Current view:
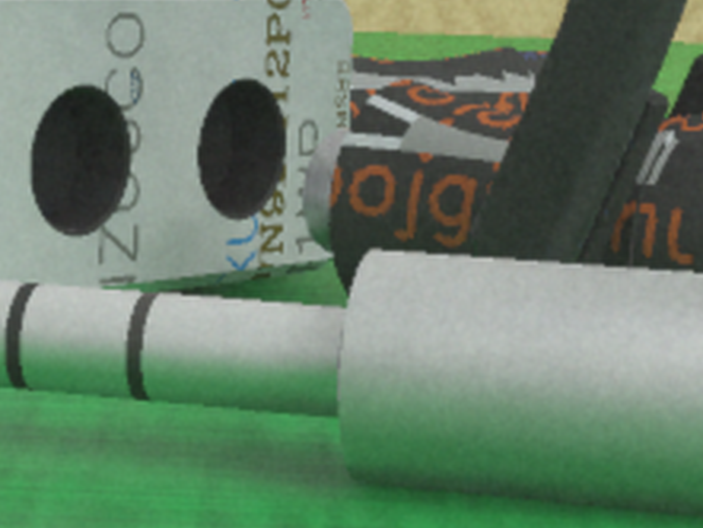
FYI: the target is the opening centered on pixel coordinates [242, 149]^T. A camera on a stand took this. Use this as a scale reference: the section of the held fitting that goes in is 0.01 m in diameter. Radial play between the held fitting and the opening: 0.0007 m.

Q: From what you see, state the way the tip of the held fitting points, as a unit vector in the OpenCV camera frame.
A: [-0.76, -0.09, 0.64]

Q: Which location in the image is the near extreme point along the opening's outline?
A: (201, 144)

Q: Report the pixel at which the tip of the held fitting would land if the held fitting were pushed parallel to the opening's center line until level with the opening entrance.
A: (172, 171)

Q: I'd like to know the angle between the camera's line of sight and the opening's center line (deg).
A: 52°

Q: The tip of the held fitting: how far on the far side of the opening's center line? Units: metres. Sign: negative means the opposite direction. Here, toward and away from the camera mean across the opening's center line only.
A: -0.0090

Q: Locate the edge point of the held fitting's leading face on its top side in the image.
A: (345, 130)

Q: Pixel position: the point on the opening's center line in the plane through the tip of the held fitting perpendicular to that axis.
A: (406, 166)

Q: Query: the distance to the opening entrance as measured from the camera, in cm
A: 23.0 cm

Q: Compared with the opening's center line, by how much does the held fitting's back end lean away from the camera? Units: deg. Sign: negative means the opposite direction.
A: 2

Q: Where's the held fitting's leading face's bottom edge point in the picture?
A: (330, 249)

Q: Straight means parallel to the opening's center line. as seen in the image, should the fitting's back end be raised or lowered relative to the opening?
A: it should be raised.

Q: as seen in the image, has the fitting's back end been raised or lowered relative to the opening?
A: it's been lowered.

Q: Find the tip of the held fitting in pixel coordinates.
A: (337, 189)

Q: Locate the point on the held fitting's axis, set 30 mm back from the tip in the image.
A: (683, 240)

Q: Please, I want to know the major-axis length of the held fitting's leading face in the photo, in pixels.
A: 121 px

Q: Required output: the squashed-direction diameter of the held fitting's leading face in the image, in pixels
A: 68 px

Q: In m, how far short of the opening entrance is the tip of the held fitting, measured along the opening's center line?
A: 0.0169 m
